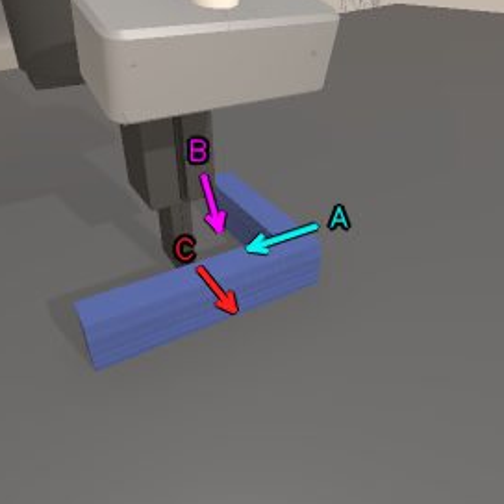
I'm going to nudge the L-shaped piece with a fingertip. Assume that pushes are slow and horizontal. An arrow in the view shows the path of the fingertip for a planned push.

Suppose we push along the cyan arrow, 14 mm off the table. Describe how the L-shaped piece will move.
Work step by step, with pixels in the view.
The push goes from [315, 226] to [249, 248].
In the view, it goes mostly left.
The center of mass is at [228, 257].
The push's line passes through the center of mass.
Pushing left, through the center of mass, slides it with almost no turn.
Answer: It slides along with almost no turn.
